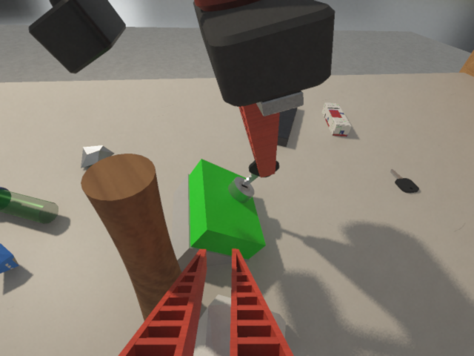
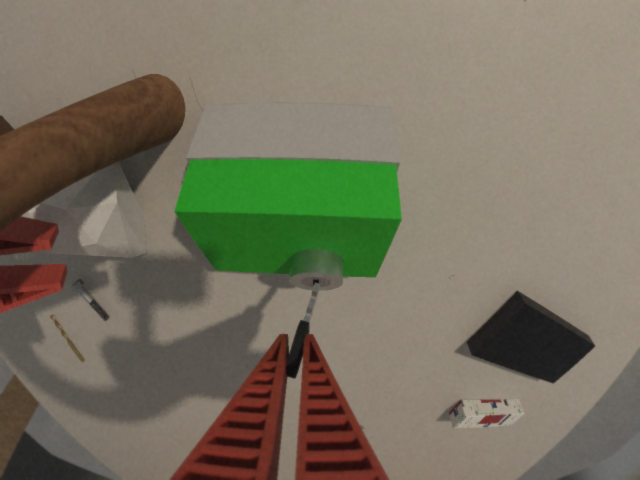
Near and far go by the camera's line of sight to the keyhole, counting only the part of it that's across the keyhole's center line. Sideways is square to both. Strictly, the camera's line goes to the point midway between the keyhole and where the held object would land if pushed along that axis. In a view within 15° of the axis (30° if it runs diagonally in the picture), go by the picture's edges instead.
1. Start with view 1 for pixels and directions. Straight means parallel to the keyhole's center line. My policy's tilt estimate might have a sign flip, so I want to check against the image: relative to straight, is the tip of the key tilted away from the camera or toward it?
The tip is tilted away from the camera.
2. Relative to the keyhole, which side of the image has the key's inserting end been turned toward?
Left
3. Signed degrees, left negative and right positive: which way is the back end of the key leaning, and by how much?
+6°
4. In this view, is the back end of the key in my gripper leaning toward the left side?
No
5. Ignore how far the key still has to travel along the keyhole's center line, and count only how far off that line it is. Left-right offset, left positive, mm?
2 mm
